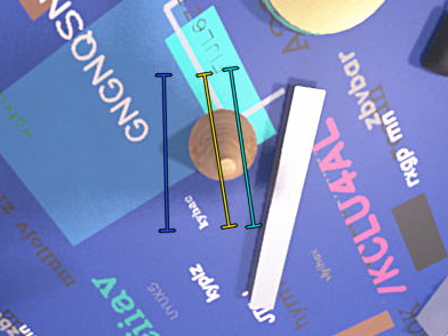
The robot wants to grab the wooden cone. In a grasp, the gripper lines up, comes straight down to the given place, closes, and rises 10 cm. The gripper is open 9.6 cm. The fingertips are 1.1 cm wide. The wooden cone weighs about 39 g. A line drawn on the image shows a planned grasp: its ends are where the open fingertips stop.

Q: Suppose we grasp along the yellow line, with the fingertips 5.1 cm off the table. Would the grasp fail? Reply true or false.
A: false
